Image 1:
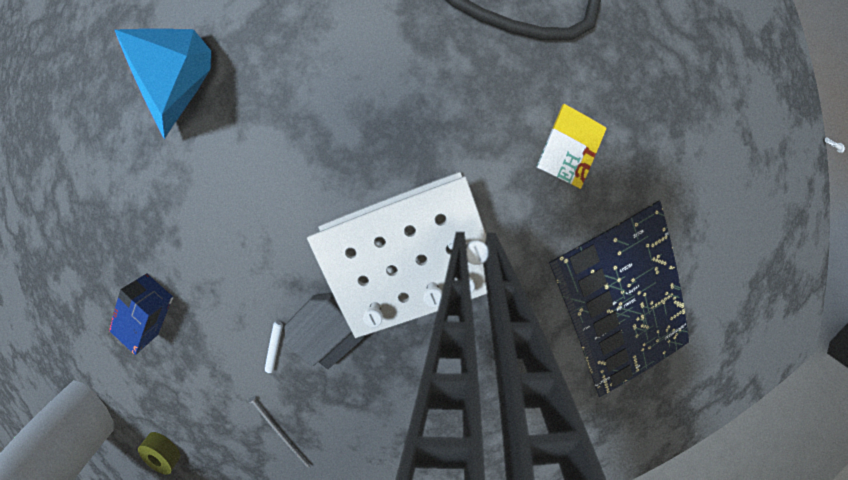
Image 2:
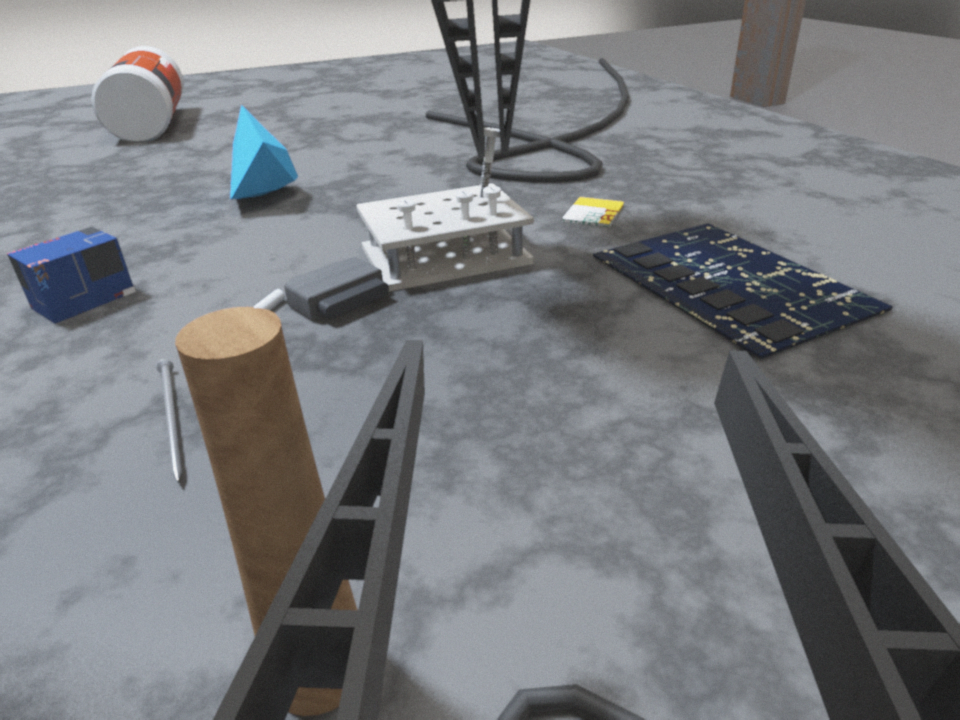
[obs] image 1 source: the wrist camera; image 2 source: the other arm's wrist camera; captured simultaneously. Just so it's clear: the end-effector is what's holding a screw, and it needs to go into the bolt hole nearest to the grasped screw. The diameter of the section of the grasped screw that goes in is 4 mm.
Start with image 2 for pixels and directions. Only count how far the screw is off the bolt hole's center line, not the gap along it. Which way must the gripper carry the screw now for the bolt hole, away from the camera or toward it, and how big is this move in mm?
Toward the camera, 2.7 mm.
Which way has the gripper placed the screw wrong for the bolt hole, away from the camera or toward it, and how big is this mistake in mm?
Away from the camera, 2.7 mm.
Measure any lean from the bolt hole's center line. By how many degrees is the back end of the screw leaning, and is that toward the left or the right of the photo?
9.9°, toward the right.
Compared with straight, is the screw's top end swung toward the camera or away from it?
The top end is swung away from the camera.
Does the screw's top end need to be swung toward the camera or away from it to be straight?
The top end needs to be swung toward the camera.
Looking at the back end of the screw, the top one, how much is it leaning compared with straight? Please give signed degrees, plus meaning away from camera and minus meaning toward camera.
+10.4°
